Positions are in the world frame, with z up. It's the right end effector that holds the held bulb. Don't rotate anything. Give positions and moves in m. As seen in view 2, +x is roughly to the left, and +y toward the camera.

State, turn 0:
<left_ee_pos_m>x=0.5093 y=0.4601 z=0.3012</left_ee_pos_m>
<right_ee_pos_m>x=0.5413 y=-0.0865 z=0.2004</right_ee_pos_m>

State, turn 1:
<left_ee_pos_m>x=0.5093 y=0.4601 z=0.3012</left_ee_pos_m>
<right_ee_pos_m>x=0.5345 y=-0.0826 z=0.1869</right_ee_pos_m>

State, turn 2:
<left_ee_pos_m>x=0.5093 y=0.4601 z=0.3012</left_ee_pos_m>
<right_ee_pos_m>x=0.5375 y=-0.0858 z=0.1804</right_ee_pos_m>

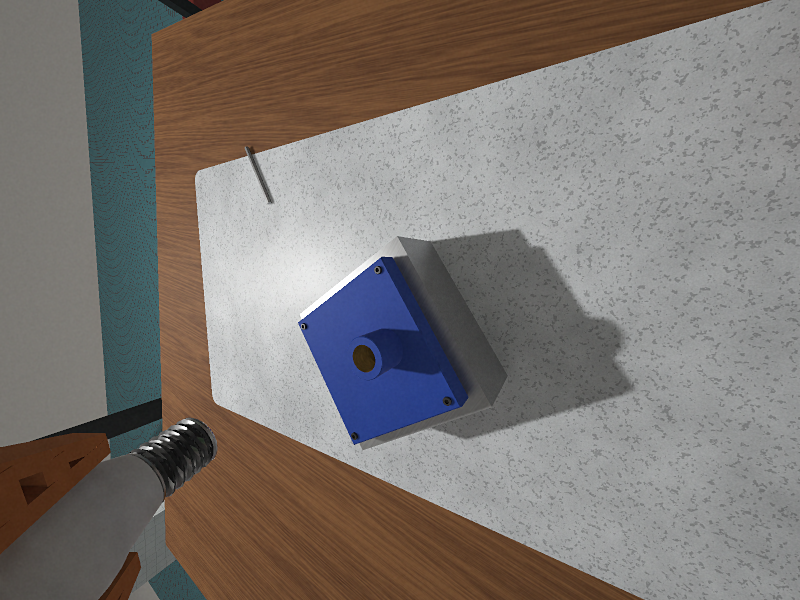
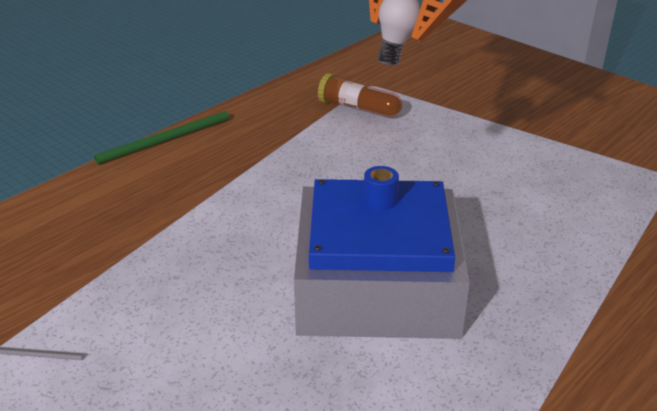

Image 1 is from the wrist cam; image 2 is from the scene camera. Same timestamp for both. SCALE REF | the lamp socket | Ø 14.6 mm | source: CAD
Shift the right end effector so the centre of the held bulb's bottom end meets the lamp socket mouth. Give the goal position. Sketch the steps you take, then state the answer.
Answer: Now at x=0.5375 y=-0.0858 z=0.1804
Move by x=0.0007 y=0.0053 z=-0.0790
x: 0.5375 + 0.0007 = 0.5382
y: -0.0858 + 0.0053 = -0.0805
z: 0.1804 - 0.0790 = 0.1014
So: x=0.5382 y=-0.0805 z=0.1014
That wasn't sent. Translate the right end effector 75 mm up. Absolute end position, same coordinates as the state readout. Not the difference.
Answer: x=0.5375 y=-0.0858 z=0.2554
